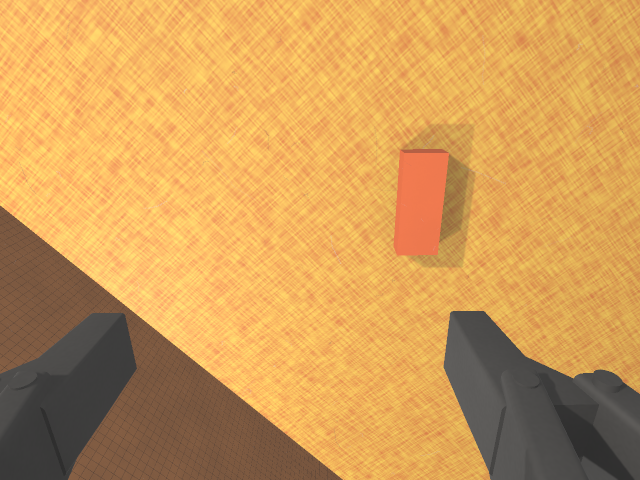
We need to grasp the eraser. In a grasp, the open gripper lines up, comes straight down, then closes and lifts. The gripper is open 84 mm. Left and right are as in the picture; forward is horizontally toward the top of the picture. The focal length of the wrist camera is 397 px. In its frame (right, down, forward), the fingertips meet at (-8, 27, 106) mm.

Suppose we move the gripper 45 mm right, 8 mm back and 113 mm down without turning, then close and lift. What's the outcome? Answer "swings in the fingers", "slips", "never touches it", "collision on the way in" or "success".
never touches it

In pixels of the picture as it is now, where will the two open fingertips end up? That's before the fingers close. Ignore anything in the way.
(311, 228) and (467, 227)

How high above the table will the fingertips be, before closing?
17 mm
